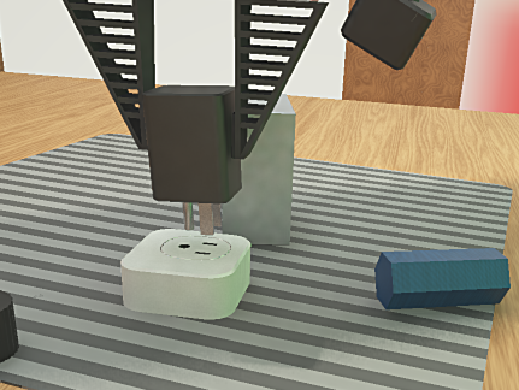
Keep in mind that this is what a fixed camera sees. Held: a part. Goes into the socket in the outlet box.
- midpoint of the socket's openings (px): (196, 247)
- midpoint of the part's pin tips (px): (201, 229)
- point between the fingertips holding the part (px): (194, 151)
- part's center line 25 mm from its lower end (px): (197, 179)
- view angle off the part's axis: 71°
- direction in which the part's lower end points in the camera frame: [0.01, 0.92, 0.40]
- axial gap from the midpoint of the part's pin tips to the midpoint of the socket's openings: 9 mm
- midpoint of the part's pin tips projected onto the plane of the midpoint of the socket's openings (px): (201, 248)
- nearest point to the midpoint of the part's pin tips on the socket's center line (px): (195, 229)
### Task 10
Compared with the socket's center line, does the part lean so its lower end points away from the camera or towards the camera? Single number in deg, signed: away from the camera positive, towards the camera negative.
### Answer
-1
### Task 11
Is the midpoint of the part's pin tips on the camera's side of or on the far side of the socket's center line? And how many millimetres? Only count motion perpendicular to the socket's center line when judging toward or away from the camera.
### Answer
1 mm to the camera's side
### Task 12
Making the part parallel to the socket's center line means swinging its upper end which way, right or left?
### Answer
right
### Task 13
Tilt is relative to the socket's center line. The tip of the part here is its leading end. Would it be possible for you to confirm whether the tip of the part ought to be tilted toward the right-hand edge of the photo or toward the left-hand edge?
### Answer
It ought to be tilted toward the left-hand edge.
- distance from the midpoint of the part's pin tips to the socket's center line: 3 mm
